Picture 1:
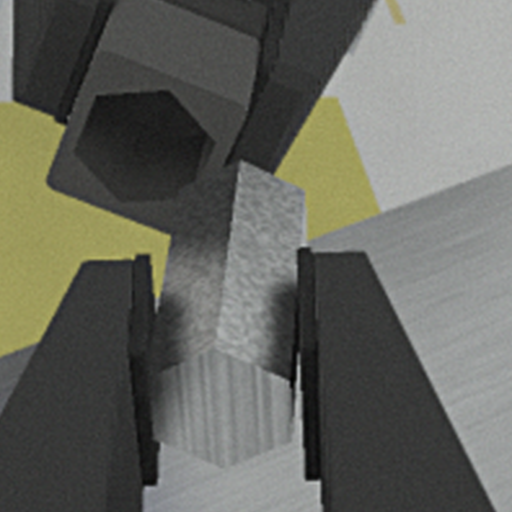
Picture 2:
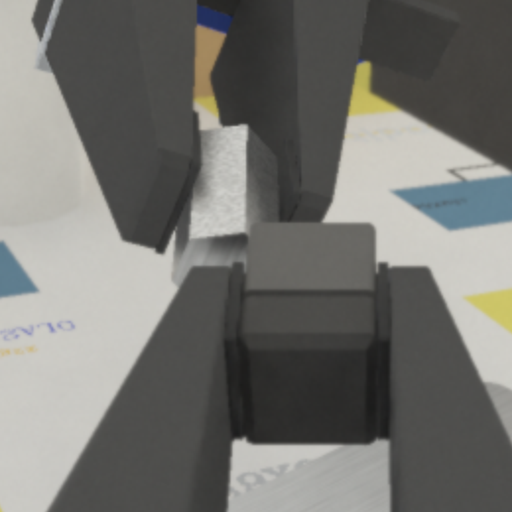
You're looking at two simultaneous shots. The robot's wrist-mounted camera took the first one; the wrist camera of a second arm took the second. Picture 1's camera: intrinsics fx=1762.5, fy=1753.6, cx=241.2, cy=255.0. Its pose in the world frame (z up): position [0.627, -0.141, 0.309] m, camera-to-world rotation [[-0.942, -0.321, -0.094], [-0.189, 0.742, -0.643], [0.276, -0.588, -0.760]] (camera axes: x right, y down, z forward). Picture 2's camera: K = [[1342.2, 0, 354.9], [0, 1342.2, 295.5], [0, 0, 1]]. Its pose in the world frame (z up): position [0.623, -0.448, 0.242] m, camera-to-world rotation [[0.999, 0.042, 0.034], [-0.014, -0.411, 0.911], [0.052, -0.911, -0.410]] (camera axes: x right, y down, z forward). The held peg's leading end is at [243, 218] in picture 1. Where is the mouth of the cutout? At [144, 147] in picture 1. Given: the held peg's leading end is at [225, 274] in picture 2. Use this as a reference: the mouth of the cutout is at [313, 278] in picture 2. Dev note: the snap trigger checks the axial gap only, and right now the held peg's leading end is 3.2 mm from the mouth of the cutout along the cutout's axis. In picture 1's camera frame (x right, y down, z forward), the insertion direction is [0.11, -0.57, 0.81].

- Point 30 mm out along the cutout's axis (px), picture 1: [94, 309]
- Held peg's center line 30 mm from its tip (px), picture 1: [220, 404]
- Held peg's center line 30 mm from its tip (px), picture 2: [229, 167]
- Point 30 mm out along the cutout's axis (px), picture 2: [318, 162]
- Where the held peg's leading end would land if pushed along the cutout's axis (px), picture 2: [223, 288]
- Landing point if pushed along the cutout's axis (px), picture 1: [246, 202]
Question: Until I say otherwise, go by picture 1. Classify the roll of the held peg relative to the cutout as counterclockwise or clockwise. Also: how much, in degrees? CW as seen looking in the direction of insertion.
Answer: Counterclockwise, 24°
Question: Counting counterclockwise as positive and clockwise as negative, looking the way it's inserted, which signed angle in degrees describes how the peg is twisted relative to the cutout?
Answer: 24°
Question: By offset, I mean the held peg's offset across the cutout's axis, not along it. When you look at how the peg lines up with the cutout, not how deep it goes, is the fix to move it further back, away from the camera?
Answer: No
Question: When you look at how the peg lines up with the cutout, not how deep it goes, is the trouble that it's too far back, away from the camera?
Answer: Yes
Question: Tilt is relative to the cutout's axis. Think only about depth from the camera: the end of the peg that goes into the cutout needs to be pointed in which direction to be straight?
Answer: Away from the camera
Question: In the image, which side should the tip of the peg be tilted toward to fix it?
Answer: Right
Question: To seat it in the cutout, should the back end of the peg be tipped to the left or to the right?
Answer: left
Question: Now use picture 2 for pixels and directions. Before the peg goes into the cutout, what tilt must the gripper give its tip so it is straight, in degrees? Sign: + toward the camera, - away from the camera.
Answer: -2°
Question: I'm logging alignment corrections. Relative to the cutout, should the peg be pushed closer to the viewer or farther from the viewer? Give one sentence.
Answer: It should be pushed closer to the viewer.
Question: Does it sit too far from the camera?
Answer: Yes.
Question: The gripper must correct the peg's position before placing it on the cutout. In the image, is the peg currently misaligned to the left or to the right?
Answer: To the left
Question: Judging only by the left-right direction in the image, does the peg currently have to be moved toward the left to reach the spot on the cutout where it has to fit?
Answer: No
